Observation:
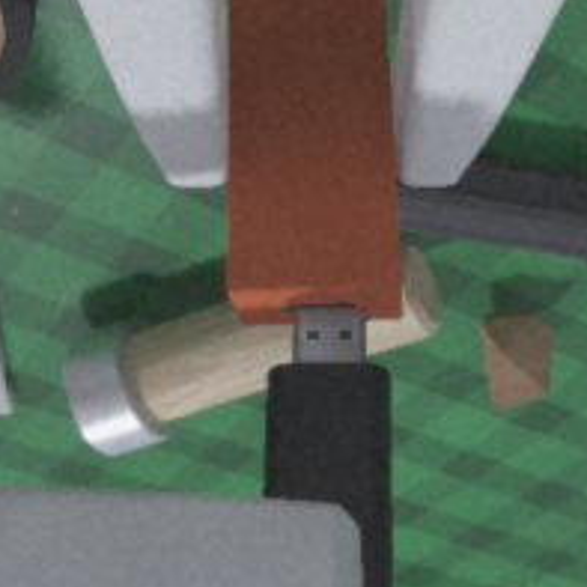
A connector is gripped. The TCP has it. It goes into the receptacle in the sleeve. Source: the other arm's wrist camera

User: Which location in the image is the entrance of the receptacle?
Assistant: (318, 307)
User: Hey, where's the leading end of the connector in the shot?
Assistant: (330, 309)
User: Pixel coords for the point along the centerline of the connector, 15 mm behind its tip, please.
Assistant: (328, 444)
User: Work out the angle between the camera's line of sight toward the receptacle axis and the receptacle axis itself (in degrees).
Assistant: 73°
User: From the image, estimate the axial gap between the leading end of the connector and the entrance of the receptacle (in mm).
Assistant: 0 mm
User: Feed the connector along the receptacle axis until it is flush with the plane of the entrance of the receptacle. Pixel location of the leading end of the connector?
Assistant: (329, 307)
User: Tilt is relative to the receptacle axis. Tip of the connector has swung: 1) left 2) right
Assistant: 2
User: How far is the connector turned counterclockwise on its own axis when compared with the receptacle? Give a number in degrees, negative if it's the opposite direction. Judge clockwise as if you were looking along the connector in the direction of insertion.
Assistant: 1
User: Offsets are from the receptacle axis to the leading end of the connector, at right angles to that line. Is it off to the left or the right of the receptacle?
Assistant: right
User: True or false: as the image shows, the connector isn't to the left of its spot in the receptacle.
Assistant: True
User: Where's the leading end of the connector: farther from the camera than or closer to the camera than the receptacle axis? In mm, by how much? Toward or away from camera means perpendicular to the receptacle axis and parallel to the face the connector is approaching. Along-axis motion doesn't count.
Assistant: 0 mm
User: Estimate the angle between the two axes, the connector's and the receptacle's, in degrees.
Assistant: 3°
